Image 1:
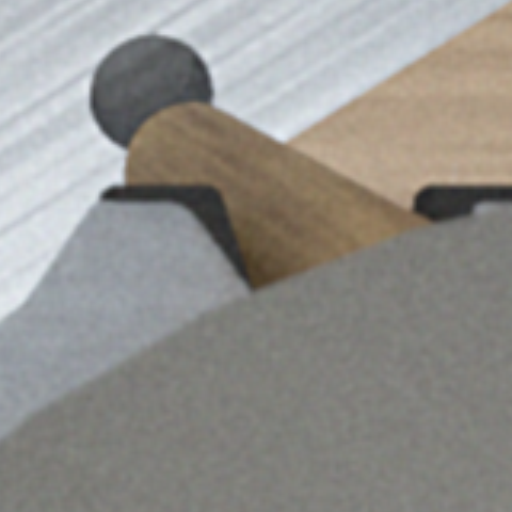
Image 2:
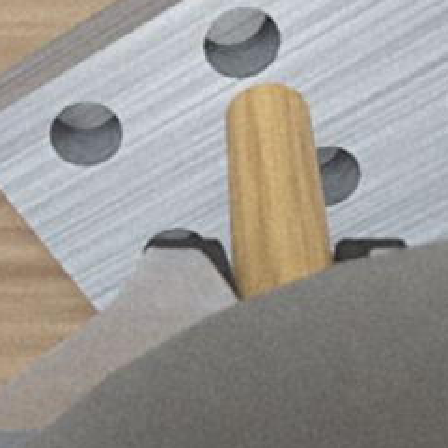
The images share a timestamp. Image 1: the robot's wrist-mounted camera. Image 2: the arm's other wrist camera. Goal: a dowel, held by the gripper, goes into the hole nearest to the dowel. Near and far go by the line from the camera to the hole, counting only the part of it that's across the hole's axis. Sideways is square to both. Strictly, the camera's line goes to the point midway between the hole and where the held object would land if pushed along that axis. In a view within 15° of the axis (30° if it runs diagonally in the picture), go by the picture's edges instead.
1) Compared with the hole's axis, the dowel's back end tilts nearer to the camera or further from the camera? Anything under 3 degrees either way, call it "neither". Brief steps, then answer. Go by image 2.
If it were straight, the dowel would be seen about 29° from end-on
It's seen about 34° from end-on
Its back end leans 34 - 29 = 5° further from the camera, so its tip points nearer to the camera
So: Further
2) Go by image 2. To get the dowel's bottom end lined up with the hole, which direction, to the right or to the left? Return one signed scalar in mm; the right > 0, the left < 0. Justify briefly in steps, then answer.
Tip at (266, 112), hole at (242, 43)
Gap along the axis ≈ 23.2 mm
Pushed straight in, it lands at (241, 44)
Its miss has a component of 1.0 px to the left
Scale that way ≈ 6.7 px/mm
Offset = 1.0 / 6.7 = 0.1 mm
So: 0.1
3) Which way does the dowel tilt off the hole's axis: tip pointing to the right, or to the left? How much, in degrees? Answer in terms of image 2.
8 degrees right
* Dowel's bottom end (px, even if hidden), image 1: (187, 168)
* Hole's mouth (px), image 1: (151, 95)
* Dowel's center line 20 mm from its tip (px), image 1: (254, 216)
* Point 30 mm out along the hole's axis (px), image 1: (198, 196)
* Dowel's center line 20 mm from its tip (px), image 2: (276, 207)
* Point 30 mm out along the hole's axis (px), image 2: (276, 135)
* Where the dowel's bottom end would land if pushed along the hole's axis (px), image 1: (152, 93)
